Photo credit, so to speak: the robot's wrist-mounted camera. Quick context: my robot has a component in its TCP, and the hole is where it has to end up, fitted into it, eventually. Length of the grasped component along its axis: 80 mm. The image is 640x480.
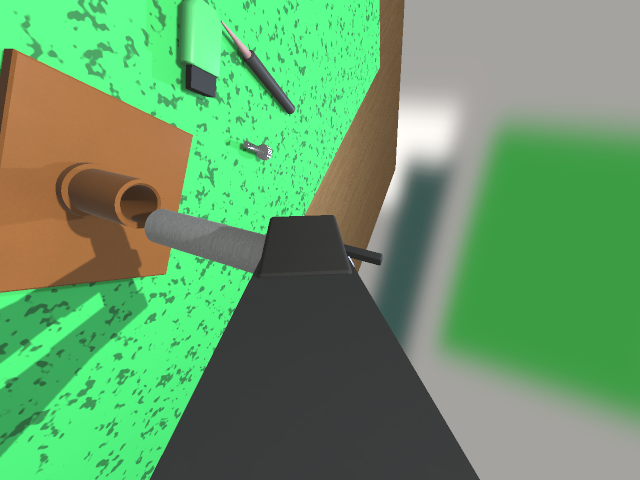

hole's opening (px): (141, 204)
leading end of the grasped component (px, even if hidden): (157, 224)
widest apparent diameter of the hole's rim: 38 px
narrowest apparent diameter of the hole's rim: 37 px
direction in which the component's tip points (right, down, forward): [-0.93, -0.23, 0.30]
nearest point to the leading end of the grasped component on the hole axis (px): (145, 205)
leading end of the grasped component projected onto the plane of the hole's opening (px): (153, 223)
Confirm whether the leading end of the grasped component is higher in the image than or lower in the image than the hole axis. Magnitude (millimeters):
6.0 mm lower
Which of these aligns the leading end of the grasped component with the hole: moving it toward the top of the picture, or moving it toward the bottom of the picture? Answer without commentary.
up
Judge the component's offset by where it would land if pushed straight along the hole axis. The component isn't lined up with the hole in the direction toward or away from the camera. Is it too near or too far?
Too far
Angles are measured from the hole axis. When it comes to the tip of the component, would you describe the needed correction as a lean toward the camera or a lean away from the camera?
Away
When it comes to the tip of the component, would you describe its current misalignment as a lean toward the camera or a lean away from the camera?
Toward
